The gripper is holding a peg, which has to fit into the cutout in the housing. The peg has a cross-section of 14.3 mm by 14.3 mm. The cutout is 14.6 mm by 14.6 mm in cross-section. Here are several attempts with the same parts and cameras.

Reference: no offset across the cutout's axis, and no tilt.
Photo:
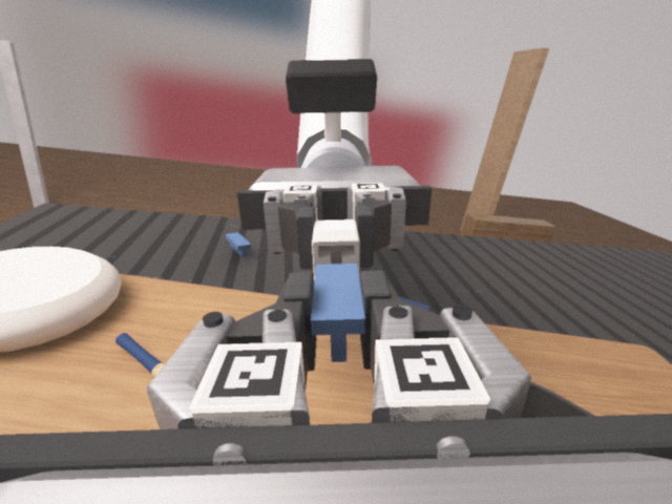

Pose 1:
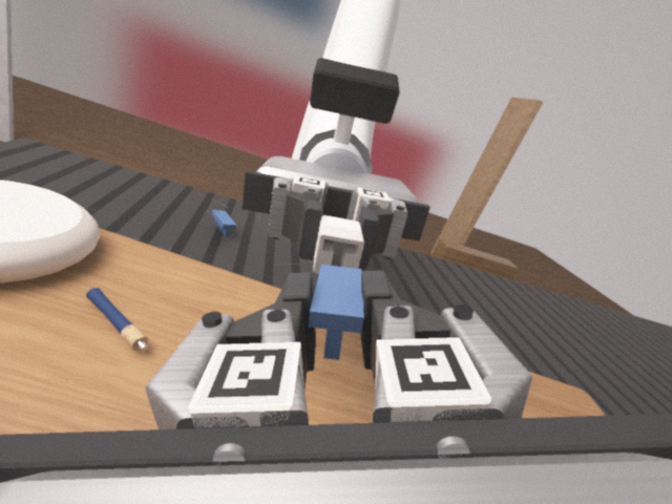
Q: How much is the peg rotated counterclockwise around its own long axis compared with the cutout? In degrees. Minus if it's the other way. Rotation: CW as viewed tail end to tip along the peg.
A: +5

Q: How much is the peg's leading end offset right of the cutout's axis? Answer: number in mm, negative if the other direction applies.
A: 0

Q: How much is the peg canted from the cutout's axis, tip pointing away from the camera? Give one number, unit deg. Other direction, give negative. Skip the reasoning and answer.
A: +4

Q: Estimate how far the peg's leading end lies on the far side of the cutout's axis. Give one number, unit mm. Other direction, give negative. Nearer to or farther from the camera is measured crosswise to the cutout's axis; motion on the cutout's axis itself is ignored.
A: 0
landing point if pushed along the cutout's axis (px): x=338, y=257
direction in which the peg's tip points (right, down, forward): [0.04, -0.34, 0.94]

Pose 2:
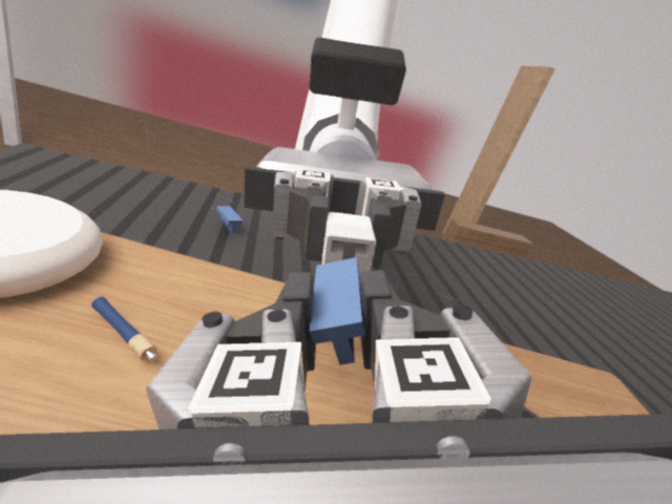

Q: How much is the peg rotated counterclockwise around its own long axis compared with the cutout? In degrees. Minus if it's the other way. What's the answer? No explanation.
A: +21

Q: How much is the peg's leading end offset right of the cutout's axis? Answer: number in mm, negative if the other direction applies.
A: -3

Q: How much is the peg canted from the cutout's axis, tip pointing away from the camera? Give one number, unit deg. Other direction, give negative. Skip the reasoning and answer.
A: -3

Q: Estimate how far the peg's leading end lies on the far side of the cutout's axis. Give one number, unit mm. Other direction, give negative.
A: +1
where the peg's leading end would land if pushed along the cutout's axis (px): x=340, y=262
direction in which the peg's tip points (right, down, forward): [0.00, -0.49, 0.87]

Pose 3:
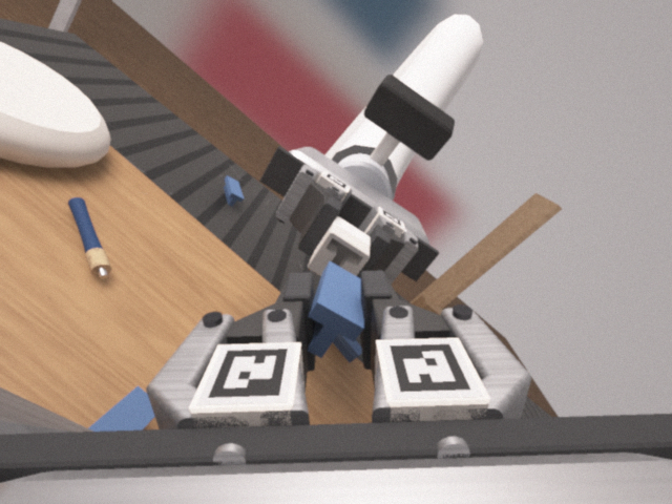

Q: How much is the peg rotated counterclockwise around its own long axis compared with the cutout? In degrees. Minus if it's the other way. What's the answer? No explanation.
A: +2

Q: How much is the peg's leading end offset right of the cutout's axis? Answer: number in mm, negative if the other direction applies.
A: +2

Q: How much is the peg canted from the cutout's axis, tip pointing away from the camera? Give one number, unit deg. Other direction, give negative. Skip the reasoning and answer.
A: +3

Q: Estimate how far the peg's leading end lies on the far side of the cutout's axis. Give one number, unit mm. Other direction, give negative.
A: +3
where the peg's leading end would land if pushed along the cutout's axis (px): x=340, y=270
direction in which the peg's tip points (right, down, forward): [0.07, -0.31, 0.95]

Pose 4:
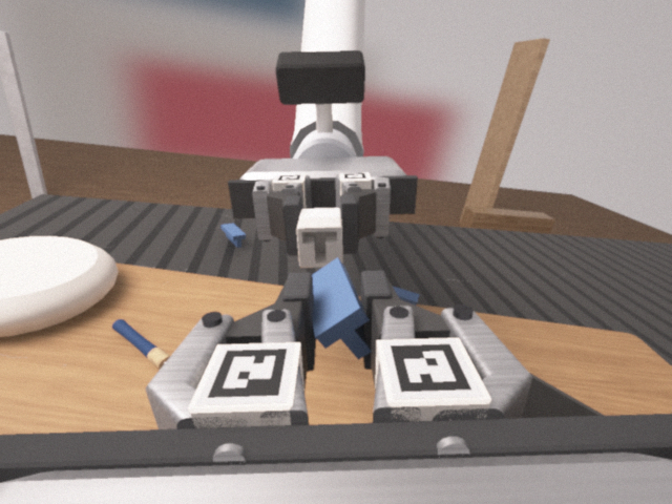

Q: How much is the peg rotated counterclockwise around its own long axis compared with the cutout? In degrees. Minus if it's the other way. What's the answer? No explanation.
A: +32

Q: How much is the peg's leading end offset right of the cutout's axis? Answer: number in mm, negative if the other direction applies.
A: +5

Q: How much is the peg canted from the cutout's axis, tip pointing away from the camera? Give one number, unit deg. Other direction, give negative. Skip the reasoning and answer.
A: +3

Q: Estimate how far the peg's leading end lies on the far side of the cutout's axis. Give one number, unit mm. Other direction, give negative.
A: +2
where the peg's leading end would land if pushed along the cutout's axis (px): x=332, y=253
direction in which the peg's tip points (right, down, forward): [-0.17, -0.39, 0.90]

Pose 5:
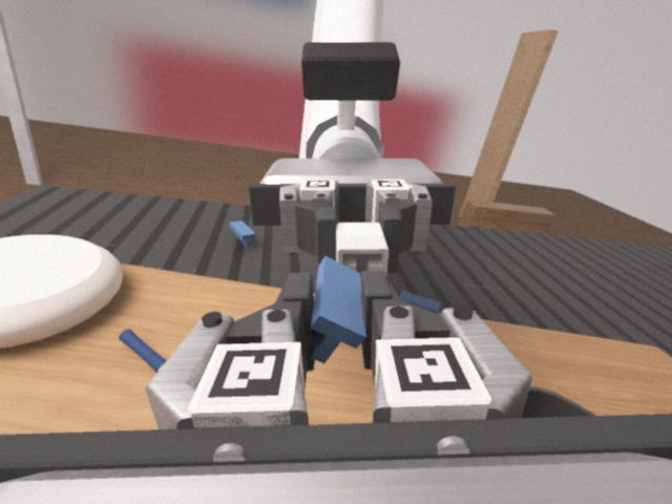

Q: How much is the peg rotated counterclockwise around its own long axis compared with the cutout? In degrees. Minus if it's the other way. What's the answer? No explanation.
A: -30

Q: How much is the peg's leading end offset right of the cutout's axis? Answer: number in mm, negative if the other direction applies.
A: -11
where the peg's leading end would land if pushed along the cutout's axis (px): x=333, y=271
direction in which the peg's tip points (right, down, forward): [0.01, -0.46, 0.89]

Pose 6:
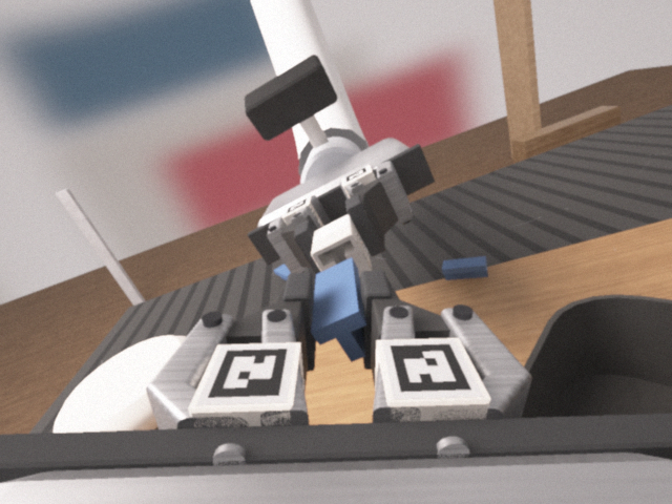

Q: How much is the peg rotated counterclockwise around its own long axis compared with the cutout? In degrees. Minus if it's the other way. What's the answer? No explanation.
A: 0

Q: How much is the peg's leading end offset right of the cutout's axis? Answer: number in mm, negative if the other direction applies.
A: 0

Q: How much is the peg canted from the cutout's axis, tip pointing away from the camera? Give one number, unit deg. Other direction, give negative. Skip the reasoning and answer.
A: 0

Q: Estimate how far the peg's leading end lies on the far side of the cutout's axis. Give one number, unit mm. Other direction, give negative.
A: 0
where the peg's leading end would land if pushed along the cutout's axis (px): x=342, y=262
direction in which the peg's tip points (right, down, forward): [-0.02, -0.41, 0.91]

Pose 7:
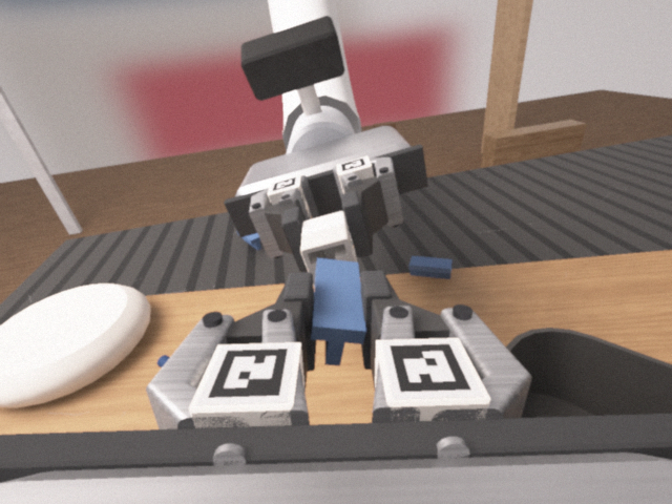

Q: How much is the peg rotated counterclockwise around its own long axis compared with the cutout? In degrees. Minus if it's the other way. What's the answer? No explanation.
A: -23

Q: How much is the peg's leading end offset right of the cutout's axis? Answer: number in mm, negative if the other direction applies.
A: +1

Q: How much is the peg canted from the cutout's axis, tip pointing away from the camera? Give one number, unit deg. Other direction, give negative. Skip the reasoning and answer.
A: 0

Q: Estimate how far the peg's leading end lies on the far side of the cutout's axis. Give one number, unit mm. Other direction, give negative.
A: -1
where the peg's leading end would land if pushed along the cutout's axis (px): x=333, y=260
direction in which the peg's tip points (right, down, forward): [-0.02, -0.53, 0.85]
